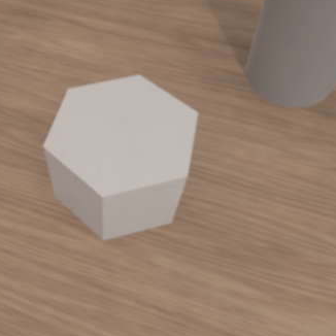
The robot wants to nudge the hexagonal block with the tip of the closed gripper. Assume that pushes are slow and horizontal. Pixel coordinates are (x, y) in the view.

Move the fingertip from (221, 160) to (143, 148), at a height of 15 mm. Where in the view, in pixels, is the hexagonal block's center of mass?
(121, 157)

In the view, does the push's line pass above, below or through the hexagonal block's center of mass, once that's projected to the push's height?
Above it

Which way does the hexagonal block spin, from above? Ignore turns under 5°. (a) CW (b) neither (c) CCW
c
